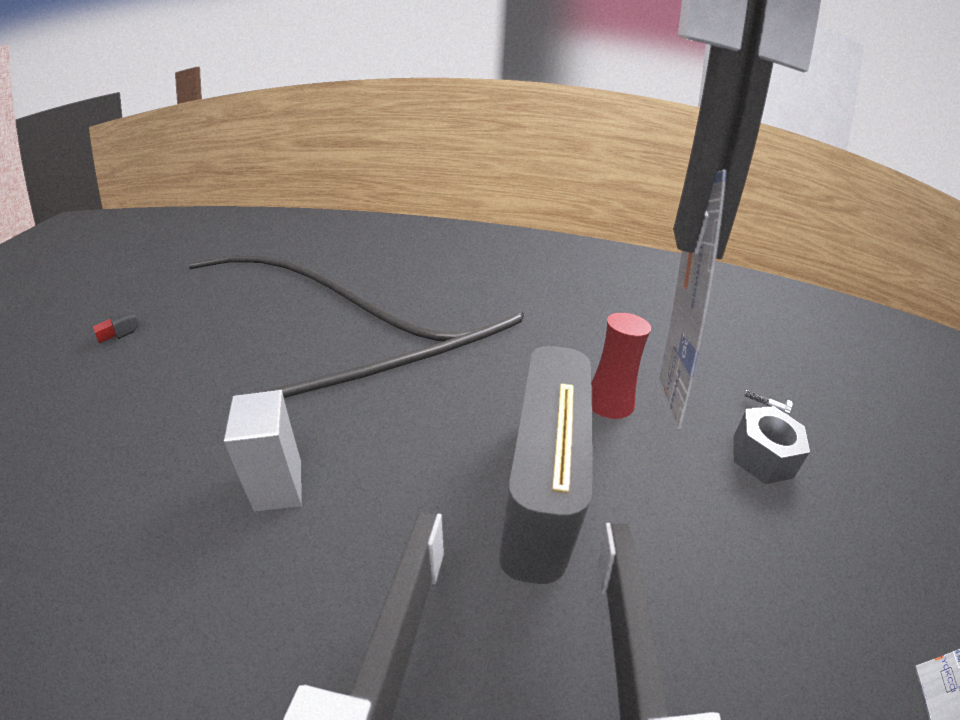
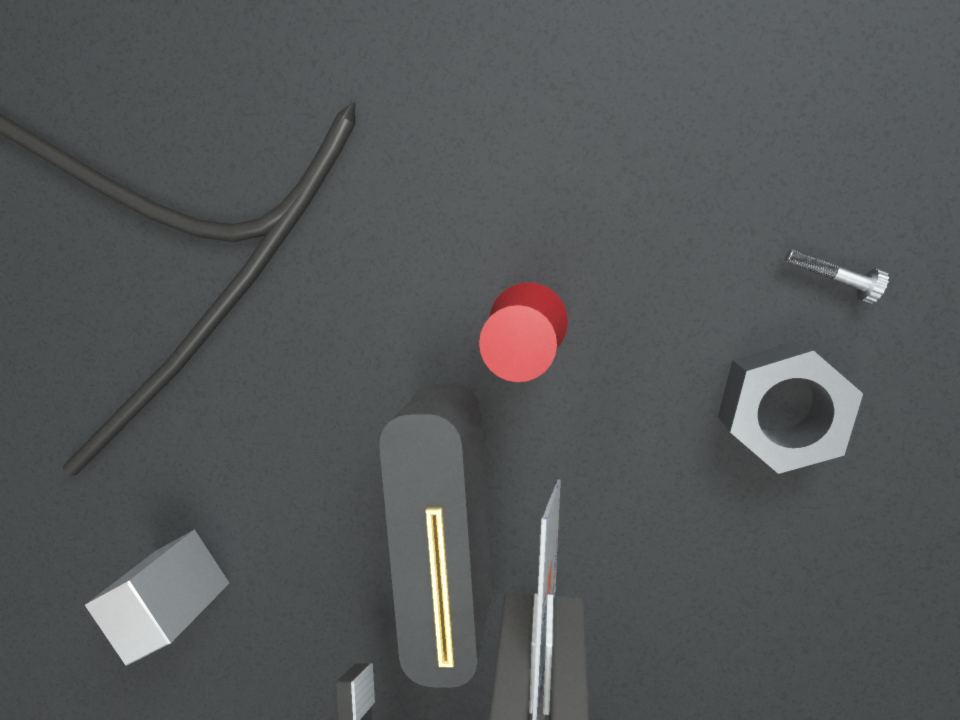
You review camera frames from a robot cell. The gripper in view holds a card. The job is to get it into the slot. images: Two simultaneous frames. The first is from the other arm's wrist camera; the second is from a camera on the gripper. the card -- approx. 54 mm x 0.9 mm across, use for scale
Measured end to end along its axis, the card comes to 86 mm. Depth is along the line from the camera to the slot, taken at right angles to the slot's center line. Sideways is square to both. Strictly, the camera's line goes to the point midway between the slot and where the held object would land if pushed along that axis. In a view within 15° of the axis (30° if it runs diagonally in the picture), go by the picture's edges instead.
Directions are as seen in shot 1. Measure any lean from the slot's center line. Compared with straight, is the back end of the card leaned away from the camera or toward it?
Away from the camera

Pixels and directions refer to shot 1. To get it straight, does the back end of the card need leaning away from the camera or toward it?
Toward the camera

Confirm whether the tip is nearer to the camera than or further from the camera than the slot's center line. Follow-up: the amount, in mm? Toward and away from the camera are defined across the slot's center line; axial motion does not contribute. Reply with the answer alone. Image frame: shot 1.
further, 23.4 mm

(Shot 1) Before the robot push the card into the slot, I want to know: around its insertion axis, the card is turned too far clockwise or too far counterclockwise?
Too far clockwise

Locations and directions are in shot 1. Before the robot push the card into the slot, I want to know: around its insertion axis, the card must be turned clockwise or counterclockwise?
Counterclockwise
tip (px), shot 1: (668, 400)
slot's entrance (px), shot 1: (564, 430)
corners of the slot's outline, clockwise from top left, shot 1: (565, 388), (568, 389), (563, 482), (559, 481)
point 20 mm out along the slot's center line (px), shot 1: (573, 387)
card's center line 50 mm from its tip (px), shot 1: (693, 274)
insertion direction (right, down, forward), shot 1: [-0.05, 0.83, 0.56]
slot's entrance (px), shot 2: (439, 590)
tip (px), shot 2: (555, 566)
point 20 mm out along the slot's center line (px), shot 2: (427, 624)
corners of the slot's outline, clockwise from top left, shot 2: (432, 518), (435, 518), (446, 659), (443, 659)
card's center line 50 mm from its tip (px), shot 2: (546, 612)
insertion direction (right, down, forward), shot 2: [0.13, -0.18, 0.97]
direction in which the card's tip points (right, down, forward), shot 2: [0.15, 0.09, 0.98]
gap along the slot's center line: 9.6 mm
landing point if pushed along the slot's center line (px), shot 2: (555, 551)
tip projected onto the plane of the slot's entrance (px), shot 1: (661, 419)

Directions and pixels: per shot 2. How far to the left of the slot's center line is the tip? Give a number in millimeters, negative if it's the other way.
-35.1
